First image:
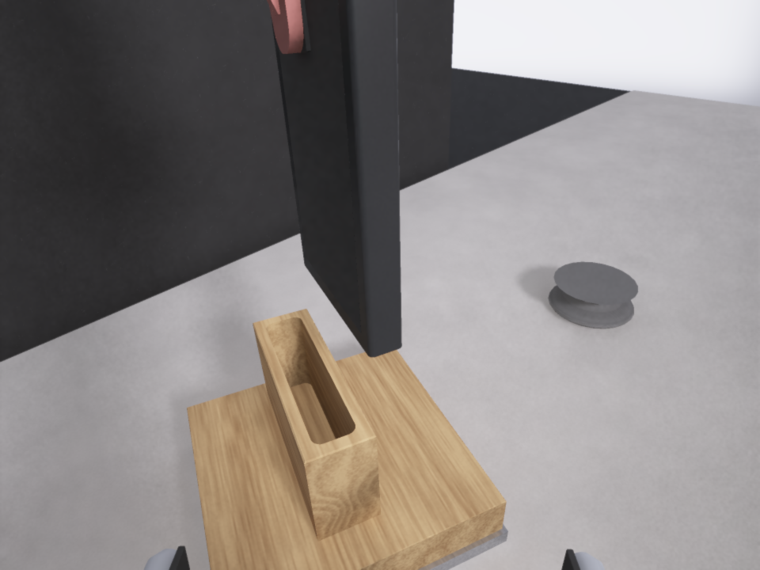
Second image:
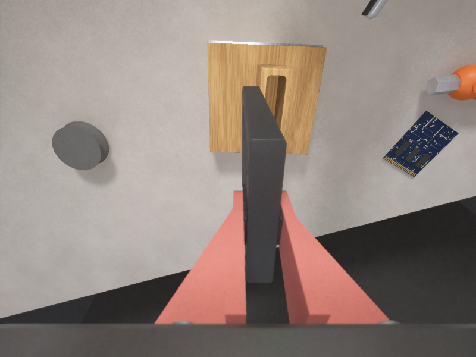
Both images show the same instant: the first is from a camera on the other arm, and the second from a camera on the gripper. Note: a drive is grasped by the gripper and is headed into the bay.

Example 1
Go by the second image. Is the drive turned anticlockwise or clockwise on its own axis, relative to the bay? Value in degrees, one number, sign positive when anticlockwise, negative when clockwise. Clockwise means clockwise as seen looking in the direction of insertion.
2

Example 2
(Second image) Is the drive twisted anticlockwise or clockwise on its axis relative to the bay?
Anticlockwise

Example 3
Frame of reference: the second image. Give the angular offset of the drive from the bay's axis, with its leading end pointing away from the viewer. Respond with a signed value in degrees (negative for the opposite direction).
0

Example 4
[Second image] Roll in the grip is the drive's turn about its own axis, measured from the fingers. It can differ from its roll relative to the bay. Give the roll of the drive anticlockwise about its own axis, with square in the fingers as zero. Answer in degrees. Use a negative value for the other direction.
0

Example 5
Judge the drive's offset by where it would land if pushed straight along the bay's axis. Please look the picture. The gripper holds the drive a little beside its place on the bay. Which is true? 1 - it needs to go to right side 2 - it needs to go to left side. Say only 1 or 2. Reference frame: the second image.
1

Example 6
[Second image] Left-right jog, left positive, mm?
-16.3 mm

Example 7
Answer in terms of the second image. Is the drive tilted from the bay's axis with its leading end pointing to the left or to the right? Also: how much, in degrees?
0°
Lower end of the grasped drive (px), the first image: x=347, y=300
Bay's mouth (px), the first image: x=305, y=371
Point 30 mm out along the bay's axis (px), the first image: x=293, y=292
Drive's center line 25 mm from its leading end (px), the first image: x=341, y=227
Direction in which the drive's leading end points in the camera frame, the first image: [0.03, 0.85, 0.53]
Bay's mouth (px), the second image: x=272, y=120
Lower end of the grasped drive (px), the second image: x=249, y=133
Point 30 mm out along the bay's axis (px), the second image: x=278, y=135
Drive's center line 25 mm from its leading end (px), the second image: x=252, y=148
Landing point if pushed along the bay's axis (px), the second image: x=248, y=123
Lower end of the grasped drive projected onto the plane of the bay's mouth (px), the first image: x=351, y=351

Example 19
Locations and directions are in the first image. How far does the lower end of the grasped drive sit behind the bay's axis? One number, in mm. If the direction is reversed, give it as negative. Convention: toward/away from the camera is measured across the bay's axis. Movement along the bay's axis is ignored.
6.4

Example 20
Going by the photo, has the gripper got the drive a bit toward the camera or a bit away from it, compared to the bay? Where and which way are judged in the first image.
A bit away from the camera, 6.4 mm.
